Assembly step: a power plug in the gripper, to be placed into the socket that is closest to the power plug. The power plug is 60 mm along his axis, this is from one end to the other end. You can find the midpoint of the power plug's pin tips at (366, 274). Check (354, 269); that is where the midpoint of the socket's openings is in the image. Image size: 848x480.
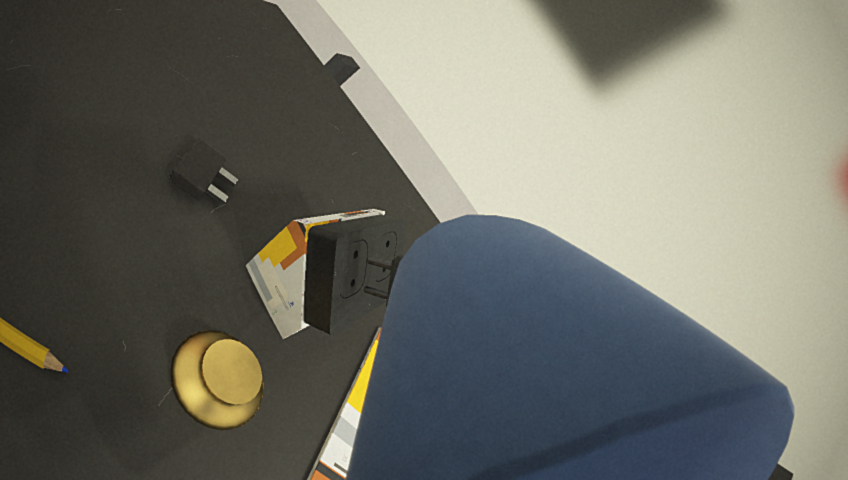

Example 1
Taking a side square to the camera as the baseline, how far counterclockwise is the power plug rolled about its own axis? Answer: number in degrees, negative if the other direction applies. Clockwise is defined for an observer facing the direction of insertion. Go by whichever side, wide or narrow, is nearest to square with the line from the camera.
22
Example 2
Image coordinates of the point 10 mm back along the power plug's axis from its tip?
(381, 279)
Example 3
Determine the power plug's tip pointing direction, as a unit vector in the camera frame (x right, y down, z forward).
[-0.93, -0.22, 0.31]
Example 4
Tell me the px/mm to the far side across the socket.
0.8
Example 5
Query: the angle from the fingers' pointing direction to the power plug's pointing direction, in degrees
70
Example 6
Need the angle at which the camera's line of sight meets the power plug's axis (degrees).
64
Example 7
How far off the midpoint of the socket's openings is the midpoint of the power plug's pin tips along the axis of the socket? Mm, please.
10 mm
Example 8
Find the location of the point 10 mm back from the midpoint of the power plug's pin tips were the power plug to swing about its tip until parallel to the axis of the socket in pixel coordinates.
(380, 279)
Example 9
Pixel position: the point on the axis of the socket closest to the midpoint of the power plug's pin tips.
(367, 273)
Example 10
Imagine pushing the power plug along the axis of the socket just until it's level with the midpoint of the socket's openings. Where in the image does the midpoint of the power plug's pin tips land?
(353, 270)
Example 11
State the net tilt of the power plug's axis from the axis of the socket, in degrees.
2
